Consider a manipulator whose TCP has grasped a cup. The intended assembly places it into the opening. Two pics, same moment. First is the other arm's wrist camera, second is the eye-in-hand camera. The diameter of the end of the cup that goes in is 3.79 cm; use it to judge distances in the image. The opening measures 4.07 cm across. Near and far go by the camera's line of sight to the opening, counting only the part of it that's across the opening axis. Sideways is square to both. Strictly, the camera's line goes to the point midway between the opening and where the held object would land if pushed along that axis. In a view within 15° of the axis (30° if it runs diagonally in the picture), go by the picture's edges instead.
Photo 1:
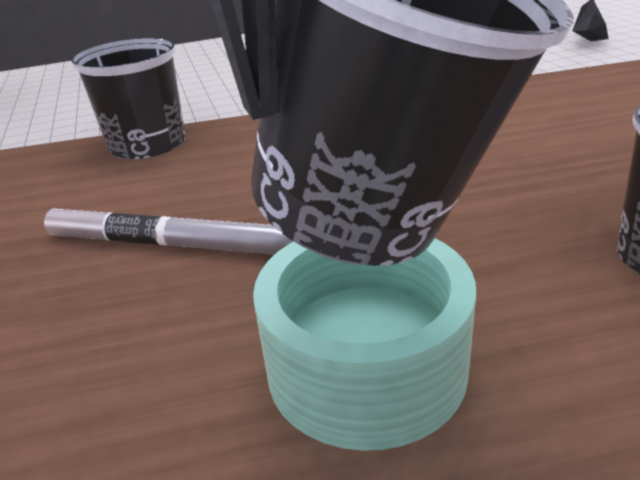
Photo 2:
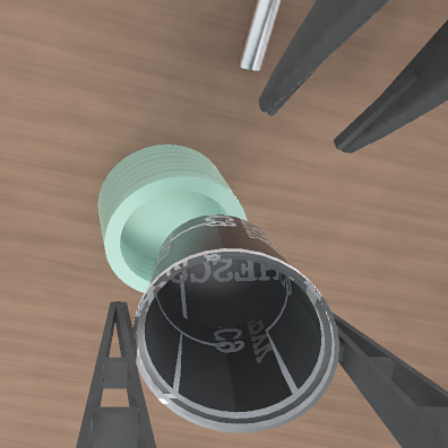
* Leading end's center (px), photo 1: (346,197)
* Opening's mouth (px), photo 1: (362,282)
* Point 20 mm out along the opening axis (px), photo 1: (359,209)
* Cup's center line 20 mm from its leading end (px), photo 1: (377,108)
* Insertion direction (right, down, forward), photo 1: [0.07, 0.83, 0.55]
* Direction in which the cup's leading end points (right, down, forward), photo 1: [-0.24, 0.73, 0.64]
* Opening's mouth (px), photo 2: (176,240)
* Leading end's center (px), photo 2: (217,273)
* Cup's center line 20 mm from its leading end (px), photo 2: (222,300)
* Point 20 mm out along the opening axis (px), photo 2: (189,273)
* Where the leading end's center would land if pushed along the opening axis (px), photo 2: (194,225)
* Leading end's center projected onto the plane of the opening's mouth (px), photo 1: (352,305)

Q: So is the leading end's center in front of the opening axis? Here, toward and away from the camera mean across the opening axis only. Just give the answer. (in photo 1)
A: Yes

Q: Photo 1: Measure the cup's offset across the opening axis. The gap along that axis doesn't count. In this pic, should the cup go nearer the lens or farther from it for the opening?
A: Farther

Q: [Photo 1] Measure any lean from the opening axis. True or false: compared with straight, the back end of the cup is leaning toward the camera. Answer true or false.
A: true

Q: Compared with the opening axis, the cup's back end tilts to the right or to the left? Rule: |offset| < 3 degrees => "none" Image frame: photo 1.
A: Right

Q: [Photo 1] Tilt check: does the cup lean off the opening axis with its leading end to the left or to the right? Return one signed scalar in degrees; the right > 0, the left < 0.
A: -18
